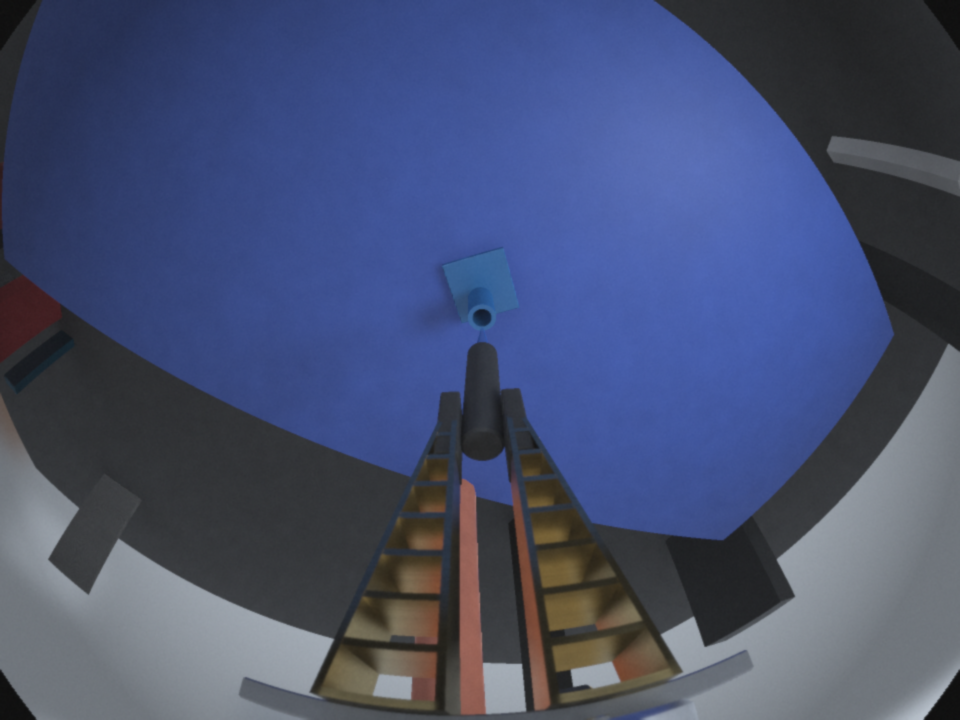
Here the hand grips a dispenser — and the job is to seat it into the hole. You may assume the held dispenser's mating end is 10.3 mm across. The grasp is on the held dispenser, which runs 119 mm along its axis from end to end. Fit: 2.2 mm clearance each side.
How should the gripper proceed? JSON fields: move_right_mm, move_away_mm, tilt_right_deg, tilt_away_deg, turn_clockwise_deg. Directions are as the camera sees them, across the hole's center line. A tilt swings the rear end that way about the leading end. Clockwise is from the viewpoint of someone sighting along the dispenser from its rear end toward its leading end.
{"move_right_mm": 0.4, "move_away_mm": 4.4, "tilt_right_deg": 2, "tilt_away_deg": 3, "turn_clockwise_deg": 0}
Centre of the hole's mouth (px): (482, 317)
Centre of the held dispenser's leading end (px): (482, 329)
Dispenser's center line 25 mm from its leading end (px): (482, 344)
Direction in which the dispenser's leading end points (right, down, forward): [0.01, -0.46, 0.89]
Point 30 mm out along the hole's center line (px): (483, 335)
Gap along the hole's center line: 2.94 cm
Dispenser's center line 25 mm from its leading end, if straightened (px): (483, 346)
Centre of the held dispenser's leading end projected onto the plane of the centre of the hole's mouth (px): (481, 312)
